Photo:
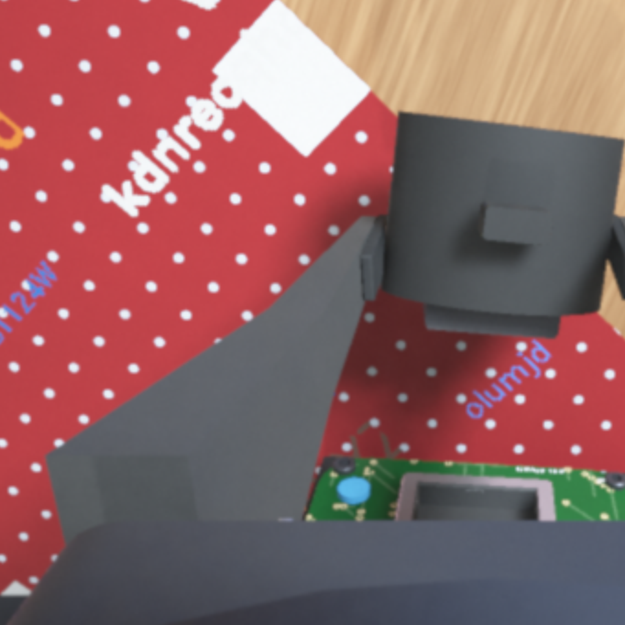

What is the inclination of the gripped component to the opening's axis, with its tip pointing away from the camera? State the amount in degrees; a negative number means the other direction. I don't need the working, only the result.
-11
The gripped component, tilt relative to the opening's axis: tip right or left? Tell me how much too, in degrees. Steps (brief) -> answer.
Tip at (488,326)
30 mm back along its center line: (505,187)
If it were straight, that would be at (497,192)
The difference has a component of 8.1 px right
At about 4.86 px/mm, that's 8.1 / 4.86 = 1.7 mm
Its tail end leans asin(1.7 / 30) = 3° that way, so its tip points left
So: left, 3 deg
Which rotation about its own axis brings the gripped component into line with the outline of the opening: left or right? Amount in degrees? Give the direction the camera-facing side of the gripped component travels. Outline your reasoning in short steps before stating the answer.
Across its tip, its midline runs from (426,320) to (548,331)
Matched to the opening, that would run from (426,319) to (549,333)
So it's rolled about 7° right
So: left, 7 deg
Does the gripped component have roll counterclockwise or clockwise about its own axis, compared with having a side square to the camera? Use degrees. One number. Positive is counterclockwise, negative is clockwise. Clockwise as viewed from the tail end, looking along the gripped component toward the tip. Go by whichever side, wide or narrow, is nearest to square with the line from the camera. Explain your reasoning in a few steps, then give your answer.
Across its tip, its midline runs from (426,320) to (548,331)
Square to the camera, that would run from (426,318) to (550,333)
So it's rolled about 9° counterclockwise
So: +9
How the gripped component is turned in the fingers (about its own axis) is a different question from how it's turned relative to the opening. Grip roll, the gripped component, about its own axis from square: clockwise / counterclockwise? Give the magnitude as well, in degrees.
counterclockwise, 8 deg
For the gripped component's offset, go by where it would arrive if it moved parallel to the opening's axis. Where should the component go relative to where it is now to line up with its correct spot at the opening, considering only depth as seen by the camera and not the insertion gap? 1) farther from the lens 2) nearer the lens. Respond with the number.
1
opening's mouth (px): (476,503)
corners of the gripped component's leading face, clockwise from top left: (425,313), (543,323), (554,339), (427,328)
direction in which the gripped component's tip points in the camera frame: [-0.12, 0.98, 0.16]
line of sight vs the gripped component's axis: 75 deg
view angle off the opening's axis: 52 deg
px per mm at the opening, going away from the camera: 2.7
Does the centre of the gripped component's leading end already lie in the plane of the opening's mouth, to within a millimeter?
no
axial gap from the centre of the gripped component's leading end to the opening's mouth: 47.6 mm
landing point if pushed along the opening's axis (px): (476,508)
